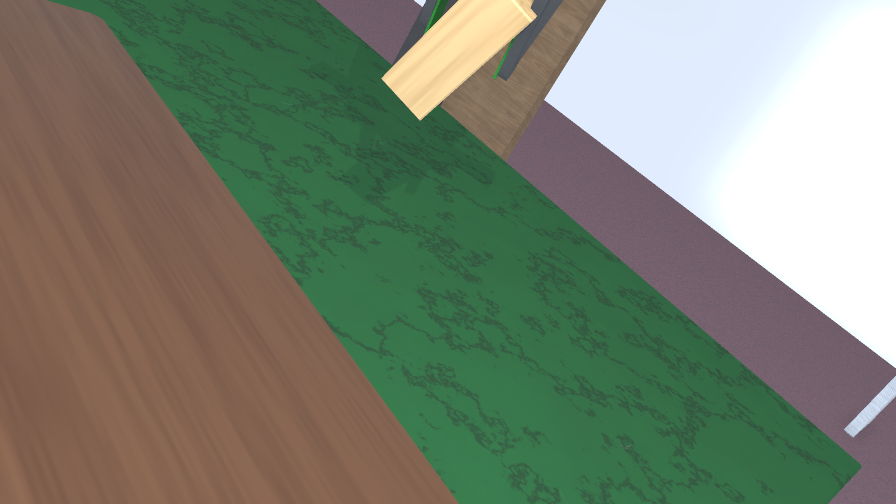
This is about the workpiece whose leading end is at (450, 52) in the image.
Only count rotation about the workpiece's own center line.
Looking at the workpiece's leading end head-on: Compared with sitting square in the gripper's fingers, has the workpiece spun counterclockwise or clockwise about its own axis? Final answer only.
clockwise

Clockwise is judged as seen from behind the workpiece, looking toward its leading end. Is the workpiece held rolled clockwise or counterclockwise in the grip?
counterclockwise

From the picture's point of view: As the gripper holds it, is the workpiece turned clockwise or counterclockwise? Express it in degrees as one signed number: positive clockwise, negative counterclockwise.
+19.0

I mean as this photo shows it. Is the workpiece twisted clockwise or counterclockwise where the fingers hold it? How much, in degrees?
clockwise, 19.0°
